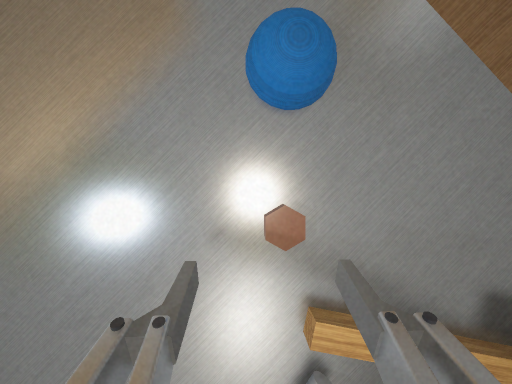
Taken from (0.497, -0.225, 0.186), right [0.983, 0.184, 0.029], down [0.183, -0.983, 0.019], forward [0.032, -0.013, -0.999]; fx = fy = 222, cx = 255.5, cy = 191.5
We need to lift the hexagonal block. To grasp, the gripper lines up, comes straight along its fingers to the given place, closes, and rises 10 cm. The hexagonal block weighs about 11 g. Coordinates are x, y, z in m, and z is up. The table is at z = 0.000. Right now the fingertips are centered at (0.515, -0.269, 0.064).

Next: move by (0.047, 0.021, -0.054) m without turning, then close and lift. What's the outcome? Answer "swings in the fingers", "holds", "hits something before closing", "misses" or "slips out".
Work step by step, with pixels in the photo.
Open fingertips: (277, 231) and (372, 230)
Their height above the table: 0.010 m
Way in: a finger hits the hexagonal block at (273, 244).
Answer: hits something before closing
